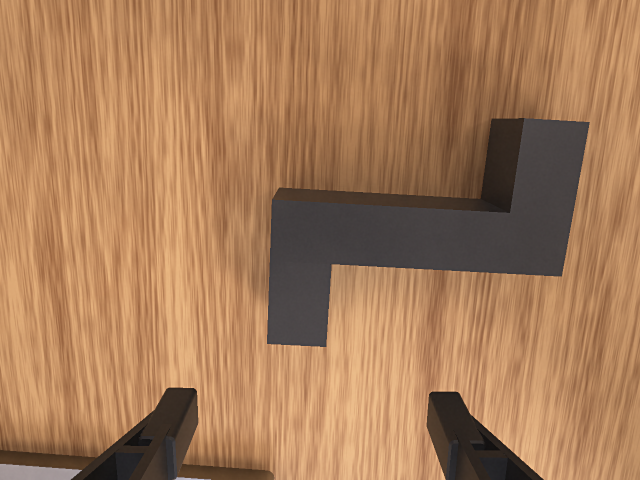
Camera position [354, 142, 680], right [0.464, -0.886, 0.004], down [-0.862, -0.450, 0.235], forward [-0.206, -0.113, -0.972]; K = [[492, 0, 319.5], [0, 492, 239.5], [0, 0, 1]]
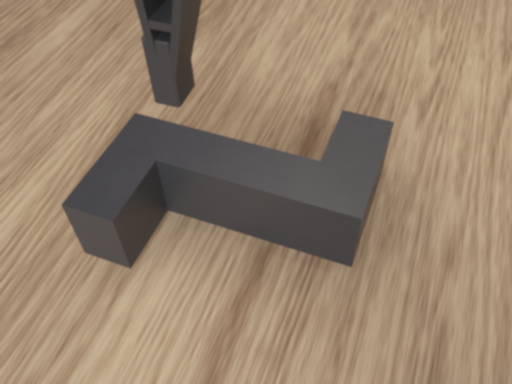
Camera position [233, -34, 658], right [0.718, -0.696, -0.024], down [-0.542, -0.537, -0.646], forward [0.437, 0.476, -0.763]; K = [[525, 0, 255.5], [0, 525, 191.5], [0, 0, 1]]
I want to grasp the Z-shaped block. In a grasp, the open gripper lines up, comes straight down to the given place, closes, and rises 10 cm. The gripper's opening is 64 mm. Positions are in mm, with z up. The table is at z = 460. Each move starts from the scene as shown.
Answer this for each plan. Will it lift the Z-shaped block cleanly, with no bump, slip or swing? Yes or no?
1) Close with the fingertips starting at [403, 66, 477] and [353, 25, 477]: No
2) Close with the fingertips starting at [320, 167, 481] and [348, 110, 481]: No
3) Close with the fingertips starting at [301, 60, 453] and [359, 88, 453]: No
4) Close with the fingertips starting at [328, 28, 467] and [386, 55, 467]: No
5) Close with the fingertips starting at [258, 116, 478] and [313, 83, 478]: No
